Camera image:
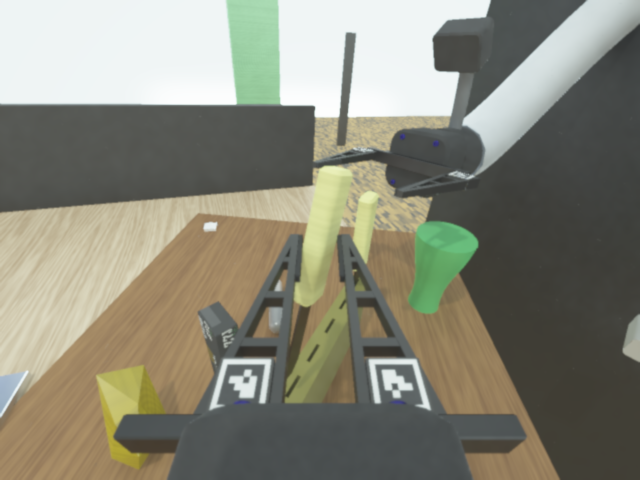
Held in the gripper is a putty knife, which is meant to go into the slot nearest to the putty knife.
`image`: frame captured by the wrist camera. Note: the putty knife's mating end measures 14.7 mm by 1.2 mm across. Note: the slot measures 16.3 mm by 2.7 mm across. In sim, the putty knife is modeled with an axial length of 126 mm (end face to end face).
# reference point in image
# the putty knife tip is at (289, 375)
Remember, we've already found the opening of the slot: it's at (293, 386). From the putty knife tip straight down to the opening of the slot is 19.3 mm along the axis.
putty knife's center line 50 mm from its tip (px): (305, 306)
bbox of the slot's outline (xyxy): [284, 374, 301, 398]
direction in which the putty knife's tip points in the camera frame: [-0.22, 0.92, 0.32]
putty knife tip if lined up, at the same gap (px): (293, 369)
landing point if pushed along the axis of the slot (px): (289, 392)

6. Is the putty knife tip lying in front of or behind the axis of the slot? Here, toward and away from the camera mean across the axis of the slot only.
in front

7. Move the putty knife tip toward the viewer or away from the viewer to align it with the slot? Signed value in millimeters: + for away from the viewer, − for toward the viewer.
4.4

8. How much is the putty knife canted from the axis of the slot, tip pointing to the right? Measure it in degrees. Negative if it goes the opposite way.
-11

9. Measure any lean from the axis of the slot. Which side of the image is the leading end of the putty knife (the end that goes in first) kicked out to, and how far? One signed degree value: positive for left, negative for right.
11°

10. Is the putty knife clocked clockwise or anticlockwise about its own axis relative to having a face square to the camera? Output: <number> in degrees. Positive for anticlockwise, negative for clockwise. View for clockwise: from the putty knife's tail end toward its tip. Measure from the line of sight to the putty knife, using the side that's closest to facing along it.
-21

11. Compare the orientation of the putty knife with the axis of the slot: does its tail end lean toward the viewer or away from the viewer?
away

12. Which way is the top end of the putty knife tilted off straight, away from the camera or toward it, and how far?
Away from the camera, 13 degrees

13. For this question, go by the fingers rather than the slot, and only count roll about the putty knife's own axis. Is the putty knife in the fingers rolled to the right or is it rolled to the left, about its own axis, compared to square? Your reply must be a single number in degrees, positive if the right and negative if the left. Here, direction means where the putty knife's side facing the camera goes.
-25
